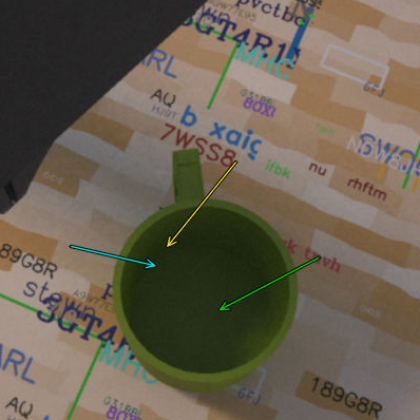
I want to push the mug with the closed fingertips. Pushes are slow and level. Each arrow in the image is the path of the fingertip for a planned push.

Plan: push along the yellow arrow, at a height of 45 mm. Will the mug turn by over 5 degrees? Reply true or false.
true
